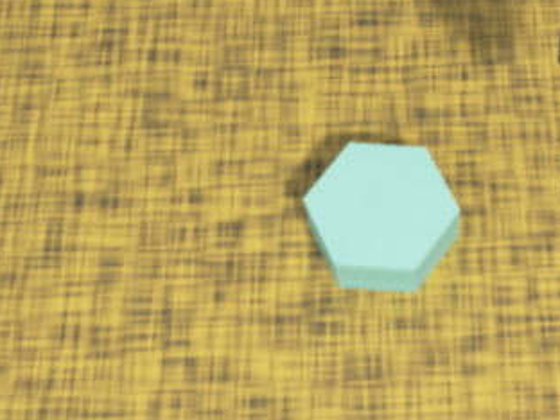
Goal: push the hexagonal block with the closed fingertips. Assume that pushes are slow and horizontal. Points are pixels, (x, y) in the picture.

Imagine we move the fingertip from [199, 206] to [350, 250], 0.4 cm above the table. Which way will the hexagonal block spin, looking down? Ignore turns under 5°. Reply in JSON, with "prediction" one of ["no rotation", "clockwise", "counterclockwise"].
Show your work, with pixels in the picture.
In the picture, it goes mostly right.
The center of mass is at [382, 217]. Projected to the push's height, it's at [382, 222].
The push's line passes below the center of mass.
Pushing right, below the center of mass, turns it counterclockwise.
Answer: {"prediction": "counterclockwise"}
